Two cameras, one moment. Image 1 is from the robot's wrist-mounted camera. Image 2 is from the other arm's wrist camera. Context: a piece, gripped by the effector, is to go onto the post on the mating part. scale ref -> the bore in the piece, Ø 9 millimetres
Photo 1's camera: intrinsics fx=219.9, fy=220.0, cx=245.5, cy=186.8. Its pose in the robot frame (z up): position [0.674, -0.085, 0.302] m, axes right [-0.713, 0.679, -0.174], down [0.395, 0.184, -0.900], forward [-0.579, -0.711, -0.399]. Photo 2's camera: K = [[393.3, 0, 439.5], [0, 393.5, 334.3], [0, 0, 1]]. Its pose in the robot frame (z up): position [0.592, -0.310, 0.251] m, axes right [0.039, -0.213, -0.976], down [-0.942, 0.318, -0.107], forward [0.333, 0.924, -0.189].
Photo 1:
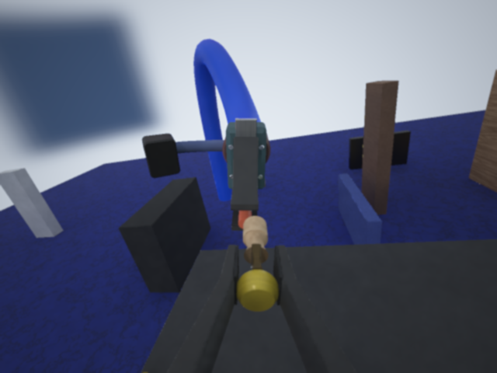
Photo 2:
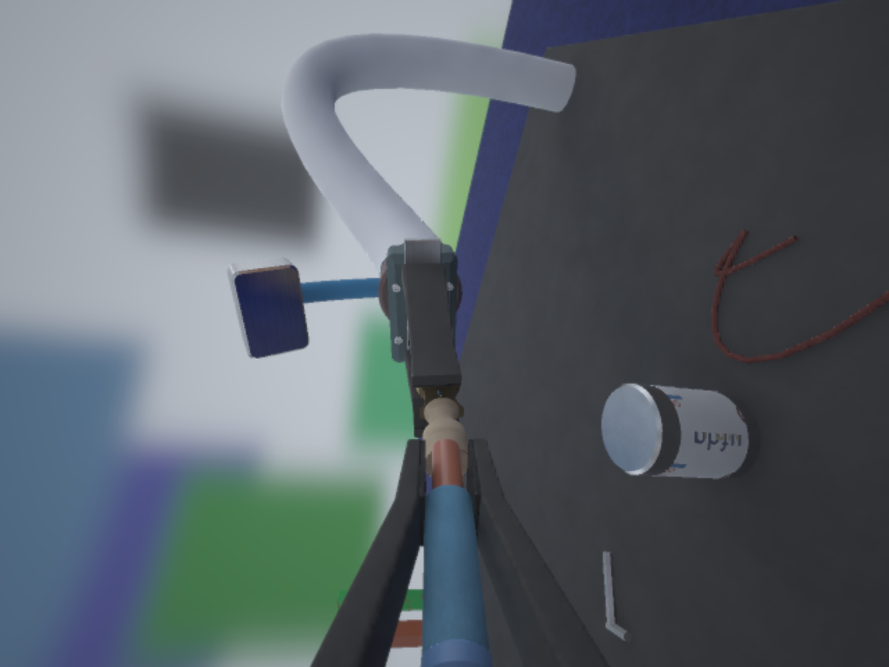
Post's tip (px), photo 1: x=244, y=223
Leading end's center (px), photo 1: x=254, y=225
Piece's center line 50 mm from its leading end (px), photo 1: x=257, y=291
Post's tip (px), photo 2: x=445, y=449
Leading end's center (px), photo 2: x=447, y=464
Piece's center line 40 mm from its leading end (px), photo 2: x=439, y=394
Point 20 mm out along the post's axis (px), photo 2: x=443, y=411
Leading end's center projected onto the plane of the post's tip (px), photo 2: x=447, y=465
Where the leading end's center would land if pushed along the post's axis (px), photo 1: x=254, y=224
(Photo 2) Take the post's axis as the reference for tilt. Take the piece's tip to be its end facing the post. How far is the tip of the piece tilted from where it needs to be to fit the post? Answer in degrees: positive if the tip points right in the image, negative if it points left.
+2.6°
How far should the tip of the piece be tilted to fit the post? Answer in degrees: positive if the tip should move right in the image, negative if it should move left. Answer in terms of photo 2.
-2.6°
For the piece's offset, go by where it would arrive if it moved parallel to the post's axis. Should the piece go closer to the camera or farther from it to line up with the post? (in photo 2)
Closer
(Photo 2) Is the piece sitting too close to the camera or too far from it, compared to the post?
Too far
